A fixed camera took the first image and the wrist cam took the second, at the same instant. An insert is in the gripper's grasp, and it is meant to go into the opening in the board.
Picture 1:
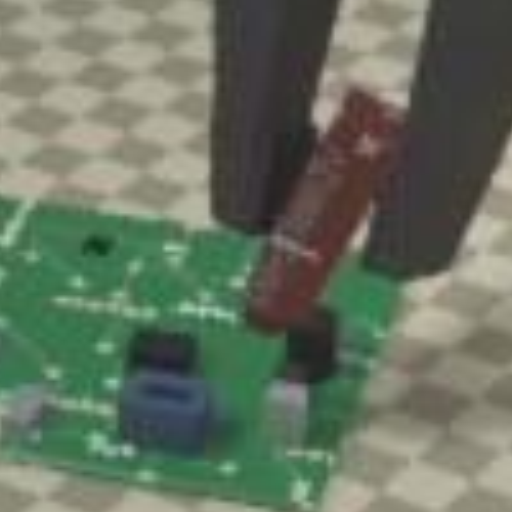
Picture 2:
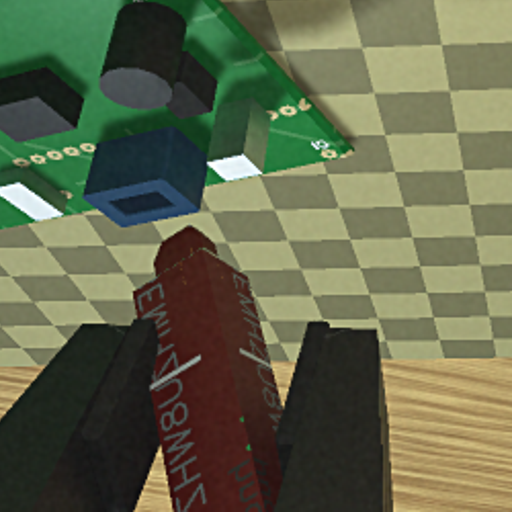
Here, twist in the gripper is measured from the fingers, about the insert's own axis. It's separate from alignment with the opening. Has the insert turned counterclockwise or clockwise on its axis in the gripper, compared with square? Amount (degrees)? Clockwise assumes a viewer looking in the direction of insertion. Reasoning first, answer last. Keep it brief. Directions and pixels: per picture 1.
Across its tip, its midline runs from (245,322) to (270,334)
Square in the fingers, that would run from (247,319) to (268,337)
So it's rolled about 22° counterclockwise
Final answer: 22 degrees counterclockwise

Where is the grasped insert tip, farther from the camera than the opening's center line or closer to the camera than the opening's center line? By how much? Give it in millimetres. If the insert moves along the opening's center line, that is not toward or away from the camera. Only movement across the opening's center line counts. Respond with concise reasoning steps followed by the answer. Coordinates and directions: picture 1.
Picture 1: tip at (257,328), opening at (166,391)
Picture 2: tip at (180,235), opening at (141,204)
Let g be the gap along the axis, d the offset away from picture 1's camera, and s the offset to the right in picture 1
s ≈ 11.7 mm
In picture 1 it looks 8.8 mm out along the axis: 0.83 g + 0.55 d - 0.01 s = 8.8
In picture 2 it looks 2.7 mm out along the axis: 0.88 g - 0.28 d - 0.38 s = 2.7
Solving: g = 9.0 mm, d = 2.7 mm
Final answer: 2.7 mm farther

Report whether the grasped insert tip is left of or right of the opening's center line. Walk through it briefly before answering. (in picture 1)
Tip at (257,328), opening at (166,391)
Gap along the axis ≈ 8.9 mm
Pushed straight in, it lands at (254,384)
Its miss has a component of 87.5 px right
Scale that way ≈ 7.47 px/mm
Offset = 87.5 / 7.47 = 11.7 mm
Final answer: right

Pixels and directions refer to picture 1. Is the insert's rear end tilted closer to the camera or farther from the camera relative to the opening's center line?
closer

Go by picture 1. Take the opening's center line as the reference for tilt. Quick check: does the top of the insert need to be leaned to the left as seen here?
Yes.

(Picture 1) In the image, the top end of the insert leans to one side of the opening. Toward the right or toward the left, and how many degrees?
Toward the right, 20°
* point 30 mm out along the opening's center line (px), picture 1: (174,198)
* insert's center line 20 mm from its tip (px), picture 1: (318,221)
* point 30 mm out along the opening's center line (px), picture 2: (84,457)
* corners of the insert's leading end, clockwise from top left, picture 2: (161,241), (189,224), (199,230), (171,247)
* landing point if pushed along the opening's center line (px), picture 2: (194,166)

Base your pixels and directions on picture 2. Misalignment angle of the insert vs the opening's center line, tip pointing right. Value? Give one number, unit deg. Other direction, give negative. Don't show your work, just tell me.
-19

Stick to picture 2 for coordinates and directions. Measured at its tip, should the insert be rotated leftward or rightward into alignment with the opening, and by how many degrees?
Rightward, 19°

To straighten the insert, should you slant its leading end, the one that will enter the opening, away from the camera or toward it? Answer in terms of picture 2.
toward
